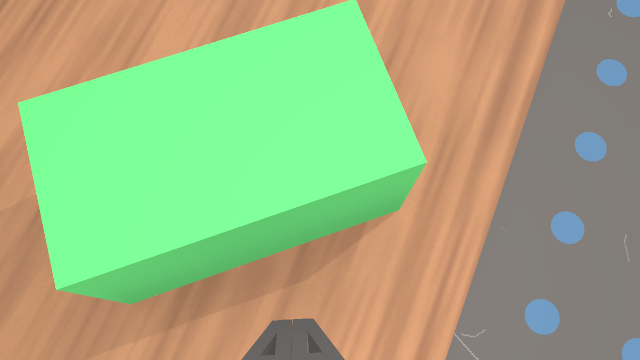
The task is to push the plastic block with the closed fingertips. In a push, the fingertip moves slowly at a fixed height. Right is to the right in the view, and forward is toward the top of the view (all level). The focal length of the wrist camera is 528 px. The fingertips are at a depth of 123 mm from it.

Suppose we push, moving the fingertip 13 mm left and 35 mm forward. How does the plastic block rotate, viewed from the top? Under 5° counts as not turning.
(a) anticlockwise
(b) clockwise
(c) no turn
c

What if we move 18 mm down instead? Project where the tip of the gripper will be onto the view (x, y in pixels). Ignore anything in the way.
(297, 333)

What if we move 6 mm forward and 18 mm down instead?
(297, 310)

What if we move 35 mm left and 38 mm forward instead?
(158, 177)

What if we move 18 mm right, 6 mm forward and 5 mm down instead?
(370, 306)

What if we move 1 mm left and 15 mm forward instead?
(289, 265)

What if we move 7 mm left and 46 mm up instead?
(227, 327)
